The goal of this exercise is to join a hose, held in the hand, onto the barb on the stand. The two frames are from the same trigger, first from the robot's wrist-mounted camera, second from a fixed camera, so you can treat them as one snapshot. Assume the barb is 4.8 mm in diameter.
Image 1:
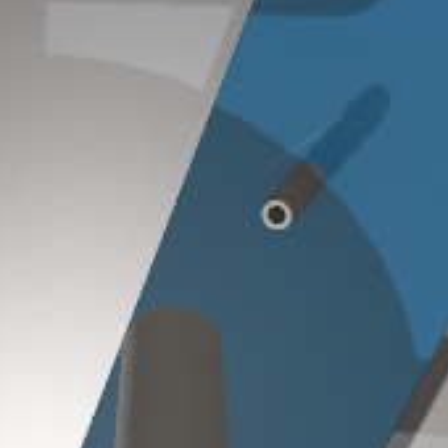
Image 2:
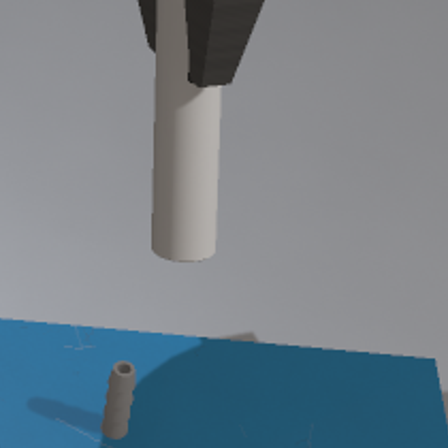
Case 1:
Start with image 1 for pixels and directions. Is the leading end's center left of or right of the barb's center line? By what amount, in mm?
Left, 3 mm
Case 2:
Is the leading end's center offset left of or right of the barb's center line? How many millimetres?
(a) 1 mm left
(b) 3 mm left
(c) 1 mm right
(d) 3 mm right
b
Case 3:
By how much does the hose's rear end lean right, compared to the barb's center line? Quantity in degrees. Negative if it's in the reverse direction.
+19.4
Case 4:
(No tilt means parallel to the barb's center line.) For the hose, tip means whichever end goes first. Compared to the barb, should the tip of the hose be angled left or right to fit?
Right.
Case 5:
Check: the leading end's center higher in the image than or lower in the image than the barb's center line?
Lower
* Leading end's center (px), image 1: (172, 350)
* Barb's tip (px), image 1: (276, 215)
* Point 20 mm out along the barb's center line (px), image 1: (228, 271)
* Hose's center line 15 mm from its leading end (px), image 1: (172, 422)
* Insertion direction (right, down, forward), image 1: [0.33, -0.36, 0.87]
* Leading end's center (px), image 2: (183, 249)
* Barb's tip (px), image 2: (124, 368)
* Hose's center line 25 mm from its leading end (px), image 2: (187, 108)
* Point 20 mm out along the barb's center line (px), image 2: (137, 286)
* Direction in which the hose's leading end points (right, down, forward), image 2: [0.05, 0.94, 0.32]
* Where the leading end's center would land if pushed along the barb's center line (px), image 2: (160, 375)
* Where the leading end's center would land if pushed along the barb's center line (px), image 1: (252, 254)
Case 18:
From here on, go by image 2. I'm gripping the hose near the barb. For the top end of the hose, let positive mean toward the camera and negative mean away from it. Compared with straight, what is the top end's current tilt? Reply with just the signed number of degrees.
-18.0
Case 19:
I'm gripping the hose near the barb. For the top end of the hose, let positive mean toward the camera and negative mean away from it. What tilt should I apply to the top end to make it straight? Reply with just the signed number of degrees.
18.0
